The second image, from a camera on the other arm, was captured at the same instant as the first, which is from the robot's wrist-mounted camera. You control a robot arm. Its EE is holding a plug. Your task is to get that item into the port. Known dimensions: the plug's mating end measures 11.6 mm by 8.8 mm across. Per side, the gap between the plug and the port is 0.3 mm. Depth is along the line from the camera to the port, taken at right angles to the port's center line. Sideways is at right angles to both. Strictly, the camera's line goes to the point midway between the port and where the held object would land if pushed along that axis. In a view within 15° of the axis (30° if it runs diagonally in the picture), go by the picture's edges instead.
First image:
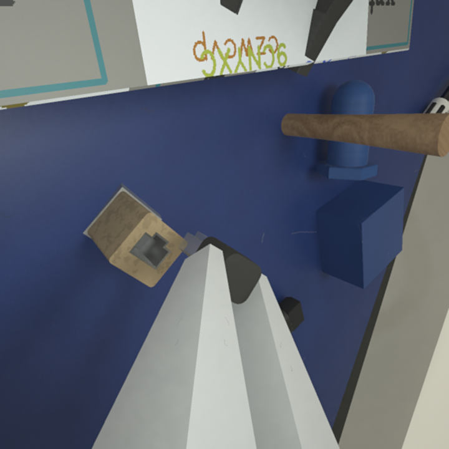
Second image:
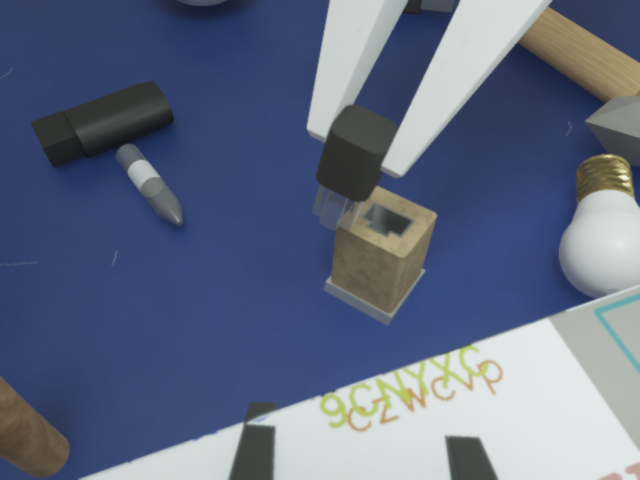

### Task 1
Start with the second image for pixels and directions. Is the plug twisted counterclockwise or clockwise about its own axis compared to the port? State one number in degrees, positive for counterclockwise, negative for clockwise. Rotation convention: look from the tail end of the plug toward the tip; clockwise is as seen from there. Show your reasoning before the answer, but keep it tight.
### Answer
Across its tip, its midline runs from (316, 205) to (353, 224)
Matched to the port, that would run from (318, 203) to (352, 226)
So it's rolled about 8° counterclockwise
Answer: +8
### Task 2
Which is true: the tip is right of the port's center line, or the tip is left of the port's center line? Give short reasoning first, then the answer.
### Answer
Tip at (335, 215), port at (387, 219)
Gap along the axis ≈ 3.8 mm
Pushed straight in, it lands at (334, 224)
Its miss has a component of 52.0 px left
Scale that way ≈ 3.51 px/mm
Offset = 52.0 / 3.51 = 14.8 mm
Answer: left
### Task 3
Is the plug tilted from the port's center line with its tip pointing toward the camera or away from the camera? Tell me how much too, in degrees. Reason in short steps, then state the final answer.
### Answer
If it were straight, the plug would be seen about 46° from end-on
It's seen about 42° from end-on
Its tail end leans 46 - 42 = 4° toward the camera, so its tip points away from the camera
Answer: away, 4°
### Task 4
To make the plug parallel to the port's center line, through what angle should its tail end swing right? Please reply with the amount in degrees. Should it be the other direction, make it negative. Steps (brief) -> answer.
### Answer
Tip at (335, 215)
30 mm back along its center line: (362, 135)
If it were straight, that would be at (343, 125)
The difference has a component of 20.4 px right
At about 4.2 px/mm, that's 20.4 / 4.2 = 4.9 mm
Its tail end leans asin(4.9 / 30) = 9° that way, so its tip points left
Answer: -9
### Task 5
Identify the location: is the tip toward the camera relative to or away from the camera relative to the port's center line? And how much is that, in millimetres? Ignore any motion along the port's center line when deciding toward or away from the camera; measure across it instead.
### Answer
toward, 5.4 mm
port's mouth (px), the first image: (150, 251)
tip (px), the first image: (194, 246)
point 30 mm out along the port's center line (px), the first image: (193, 293)
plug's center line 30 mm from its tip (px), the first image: (234, 276)
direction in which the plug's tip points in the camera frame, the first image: [-0.46, -0.25, 0.85]
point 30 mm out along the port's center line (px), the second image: (404, 133)
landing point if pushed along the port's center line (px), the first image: (189, 242)
